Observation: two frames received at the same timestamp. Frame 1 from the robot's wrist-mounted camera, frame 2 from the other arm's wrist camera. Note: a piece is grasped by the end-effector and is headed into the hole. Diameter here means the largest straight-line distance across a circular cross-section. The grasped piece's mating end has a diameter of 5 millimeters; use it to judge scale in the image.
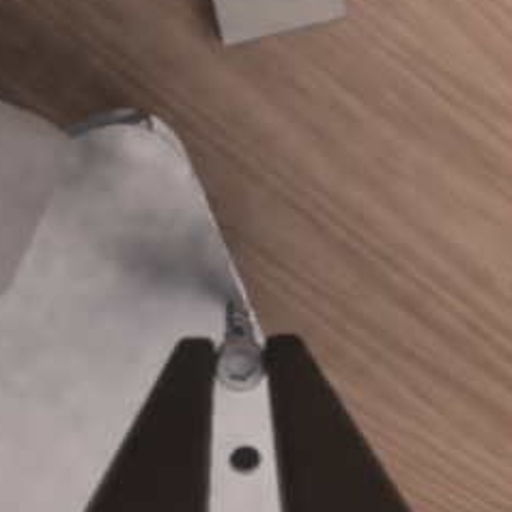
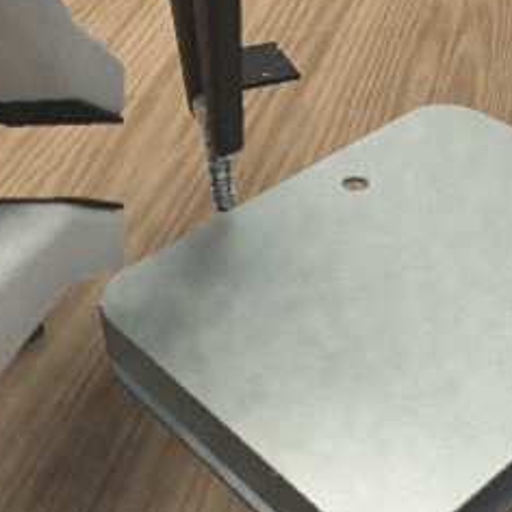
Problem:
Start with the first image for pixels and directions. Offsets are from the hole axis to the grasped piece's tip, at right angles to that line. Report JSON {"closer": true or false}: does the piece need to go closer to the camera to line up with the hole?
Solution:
{"closer": false}
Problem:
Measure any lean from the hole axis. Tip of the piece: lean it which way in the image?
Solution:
Left
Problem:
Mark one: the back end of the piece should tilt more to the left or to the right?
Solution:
right
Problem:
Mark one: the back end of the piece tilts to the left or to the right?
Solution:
left
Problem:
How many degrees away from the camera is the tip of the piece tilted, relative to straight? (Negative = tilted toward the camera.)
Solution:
4°
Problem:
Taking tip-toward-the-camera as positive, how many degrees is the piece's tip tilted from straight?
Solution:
-4 degrees
